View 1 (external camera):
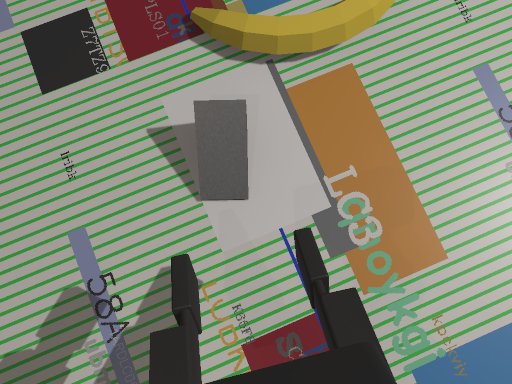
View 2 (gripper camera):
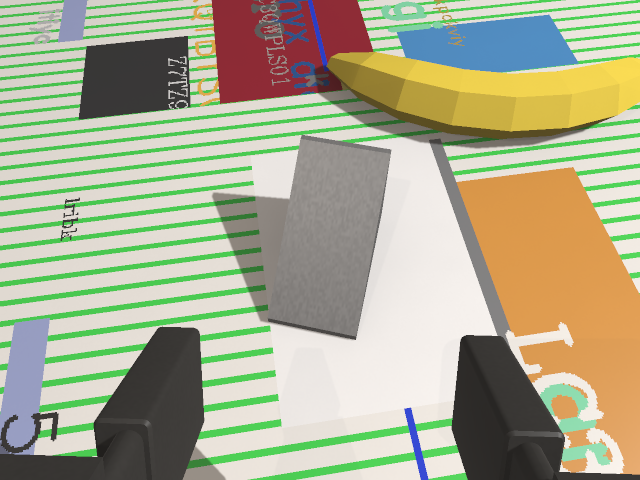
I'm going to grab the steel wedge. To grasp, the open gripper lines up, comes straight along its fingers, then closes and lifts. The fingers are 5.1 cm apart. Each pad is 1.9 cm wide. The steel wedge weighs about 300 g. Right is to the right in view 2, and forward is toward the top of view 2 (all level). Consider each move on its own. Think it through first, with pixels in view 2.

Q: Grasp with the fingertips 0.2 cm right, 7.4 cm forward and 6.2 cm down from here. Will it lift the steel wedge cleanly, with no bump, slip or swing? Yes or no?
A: Open fingertips: (262, 237) and (401, 240)
Their height above the table: 1.1 cm
Way in: clear.
The fingers overlap it by 1.5 cm from their tips.
Width at the pads: 3.5 cm
Once gripped, the pads press on it head-on.
Weight: about 300 g
Center of mass: (333, 228)
The pads can hold that.
Answer: Yes

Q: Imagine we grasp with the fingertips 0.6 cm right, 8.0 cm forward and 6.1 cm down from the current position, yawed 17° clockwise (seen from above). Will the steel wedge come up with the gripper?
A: Open fingertips: (276, 207) and (407, 243)
Their height above the table: 1.2 cm
Way in: clear.
The fingers overlap it by 1.8 cm from their tips.
Width at the pads: 3.3 cm
Once gripped, the pads press on it head-on.
Weight: about 300 g
Center of mass: (333, 228)
The pads can hold that.
Answer: Yes

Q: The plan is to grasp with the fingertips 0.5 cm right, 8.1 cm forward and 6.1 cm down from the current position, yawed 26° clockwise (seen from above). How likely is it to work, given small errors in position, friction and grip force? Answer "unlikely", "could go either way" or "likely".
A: Open fingertips: (278, 195) and (400, 248)
Their height above the table: 1.3 cm
Way in: clear.
The fingers overlap it by 1.9 cm from their tips.
Width at the pads: 3.8 cm
Once gripped, the pads press on it head-on.
Weight: about 300 g
Center of mass: (333, 228)
The pads can hold that.
Answer: likely

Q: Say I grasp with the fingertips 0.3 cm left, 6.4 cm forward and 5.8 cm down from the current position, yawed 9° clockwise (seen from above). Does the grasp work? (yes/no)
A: Open fingertips: (246, 245) and (388, 268)
Their height above the table: 1.5 cm
Way in: clear.
The fingers overlap it by 0.5 cm from their tips.
Width at the pads: 3.2 cm
Once gripped, the pads press on it about 5° from head-on.
Weight: about 300 g
Center of mass: (333, 228)
The pads can hold that.
Answer: yes
